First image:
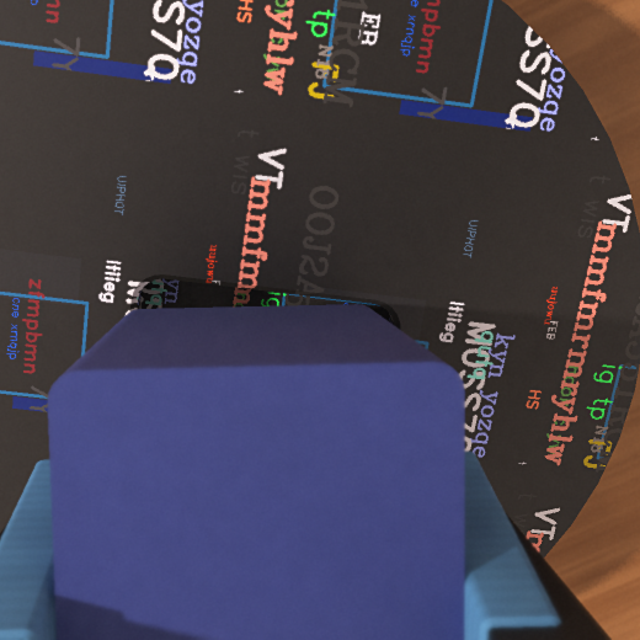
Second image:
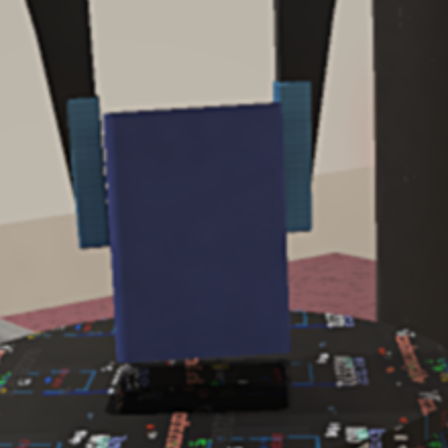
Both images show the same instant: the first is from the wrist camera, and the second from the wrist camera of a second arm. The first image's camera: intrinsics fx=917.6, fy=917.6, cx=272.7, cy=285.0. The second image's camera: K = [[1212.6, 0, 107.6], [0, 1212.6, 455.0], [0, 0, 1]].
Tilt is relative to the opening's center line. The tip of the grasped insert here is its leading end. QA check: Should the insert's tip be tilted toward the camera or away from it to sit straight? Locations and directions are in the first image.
The tip should be tilted 11° toward the camera.

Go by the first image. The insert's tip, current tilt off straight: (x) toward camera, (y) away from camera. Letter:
y

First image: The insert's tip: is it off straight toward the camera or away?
Away, by 11°.

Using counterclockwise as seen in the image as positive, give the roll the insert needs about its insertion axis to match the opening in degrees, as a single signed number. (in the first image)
-8

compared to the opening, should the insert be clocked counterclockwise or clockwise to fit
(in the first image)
clockwise
